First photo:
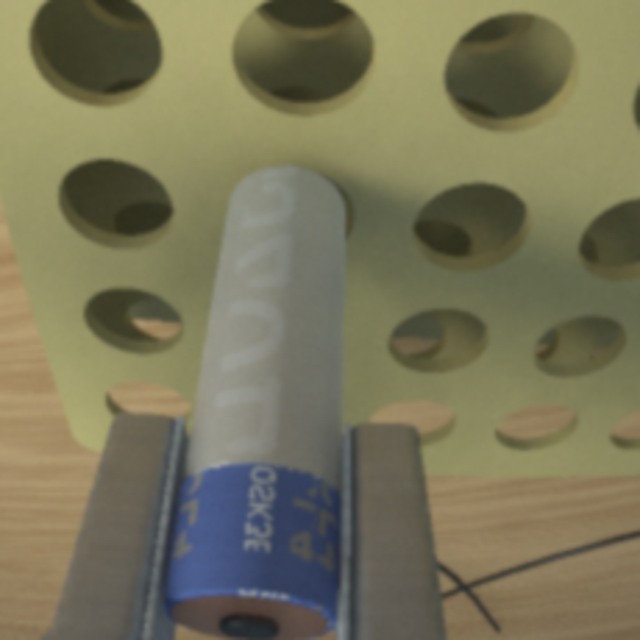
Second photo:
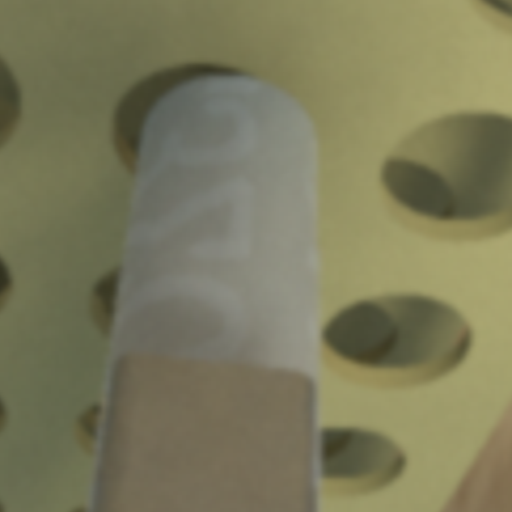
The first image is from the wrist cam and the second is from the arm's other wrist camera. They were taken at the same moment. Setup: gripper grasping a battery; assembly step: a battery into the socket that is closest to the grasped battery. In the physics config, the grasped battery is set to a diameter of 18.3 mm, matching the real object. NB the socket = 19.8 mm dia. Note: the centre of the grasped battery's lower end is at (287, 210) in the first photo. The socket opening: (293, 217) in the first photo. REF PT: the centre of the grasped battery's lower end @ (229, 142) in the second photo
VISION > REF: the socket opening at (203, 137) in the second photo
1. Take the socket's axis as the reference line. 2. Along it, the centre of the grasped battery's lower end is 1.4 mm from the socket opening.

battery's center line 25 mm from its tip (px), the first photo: (276, 332)
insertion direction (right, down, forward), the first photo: [0.06, -0.69, 0.72]
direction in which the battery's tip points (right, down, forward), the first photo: [0.07, -0.69, 0.72]
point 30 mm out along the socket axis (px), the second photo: (182, 362)
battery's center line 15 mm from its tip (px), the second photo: (222, 245)
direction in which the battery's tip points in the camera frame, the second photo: [0.06, -0.69, 0.73]
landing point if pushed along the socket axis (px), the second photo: (230, 133)
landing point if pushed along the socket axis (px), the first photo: (287, 204)

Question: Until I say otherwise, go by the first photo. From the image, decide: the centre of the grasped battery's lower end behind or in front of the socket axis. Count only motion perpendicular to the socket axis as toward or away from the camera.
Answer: in front

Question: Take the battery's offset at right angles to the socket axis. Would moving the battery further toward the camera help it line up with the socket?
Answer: No

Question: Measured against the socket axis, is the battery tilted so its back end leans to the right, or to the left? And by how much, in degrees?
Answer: 1° left

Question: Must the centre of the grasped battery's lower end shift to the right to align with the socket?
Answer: yes

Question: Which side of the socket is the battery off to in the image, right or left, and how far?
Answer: Left, 1 mm
